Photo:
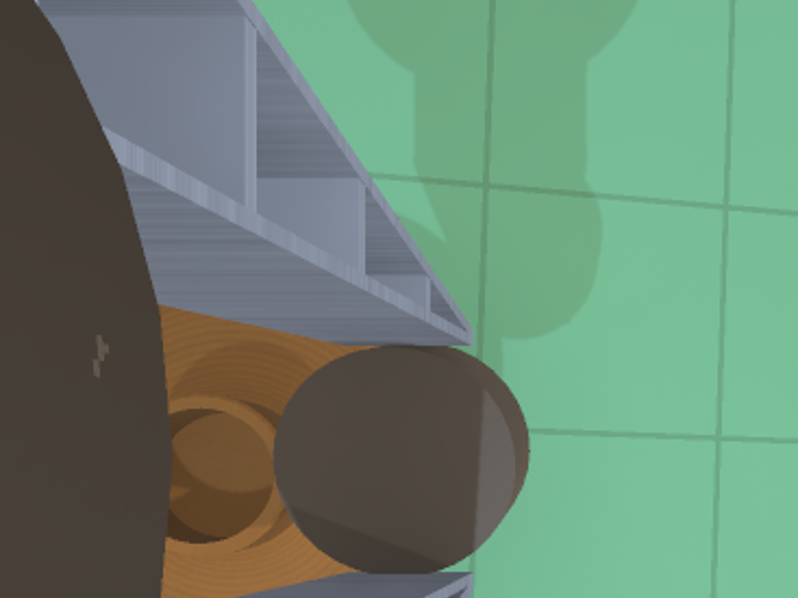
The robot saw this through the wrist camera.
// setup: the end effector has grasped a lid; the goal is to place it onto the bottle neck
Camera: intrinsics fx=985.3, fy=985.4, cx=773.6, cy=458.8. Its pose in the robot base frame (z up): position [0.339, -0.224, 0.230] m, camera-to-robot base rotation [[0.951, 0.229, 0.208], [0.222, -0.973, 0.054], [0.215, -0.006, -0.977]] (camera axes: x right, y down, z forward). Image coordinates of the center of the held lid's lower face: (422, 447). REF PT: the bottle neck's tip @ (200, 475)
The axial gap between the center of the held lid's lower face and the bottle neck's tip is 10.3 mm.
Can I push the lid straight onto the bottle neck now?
Not yet. Swing the lid's tail end 6° to the right and 10° toward the top of the picture, pivoting on its leading end. Move the lid 33.5 mm to the left and 4.4 mm toward the bottom of the picture. Then push it straight on.
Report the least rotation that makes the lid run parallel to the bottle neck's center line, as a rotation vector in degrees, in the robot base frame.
[-11, 4, 0]
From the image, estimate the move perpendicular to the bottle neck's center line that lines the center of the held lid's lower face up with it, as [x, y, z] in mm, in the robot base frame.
[-31.6, -11.9, 0.0]
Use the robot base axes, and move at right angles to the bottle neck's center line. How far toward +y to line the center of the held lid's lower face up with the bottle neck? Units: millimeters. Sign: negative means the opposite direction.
-11.9
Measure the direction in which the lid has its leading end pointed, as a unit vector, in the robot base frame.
[0.06, 0.19, -0.98]
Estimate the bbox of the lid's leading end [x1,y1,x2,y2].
[313, 341, 529, 548]
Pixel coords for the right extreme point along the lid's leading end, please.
(530, 449)
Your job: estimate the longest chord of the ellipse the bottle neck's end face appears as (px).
174
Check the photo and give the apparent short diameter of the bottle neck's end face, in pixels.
157
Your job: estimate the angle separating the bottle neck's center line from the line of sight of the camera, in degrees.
18
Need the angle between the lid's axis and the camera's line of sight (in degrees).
16
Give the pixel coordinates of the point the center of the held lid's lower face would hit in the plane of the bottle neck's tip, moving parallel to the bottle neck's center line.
(431, 448)
